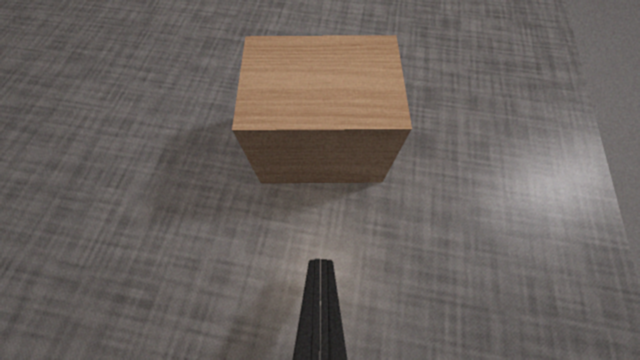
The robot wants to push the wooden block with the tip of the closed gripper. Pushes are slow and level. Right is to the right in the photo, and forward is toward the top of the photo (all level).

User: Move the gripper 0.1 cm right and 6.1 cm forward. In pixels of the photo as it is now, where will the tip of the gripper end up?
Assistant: [321, 138]

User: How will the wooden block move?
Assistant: It slides along with almost no turn.

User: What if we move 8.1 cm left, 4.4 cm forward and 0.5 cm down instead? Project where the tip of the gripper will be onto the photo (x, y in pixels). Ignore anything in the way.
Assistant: [155, 173]
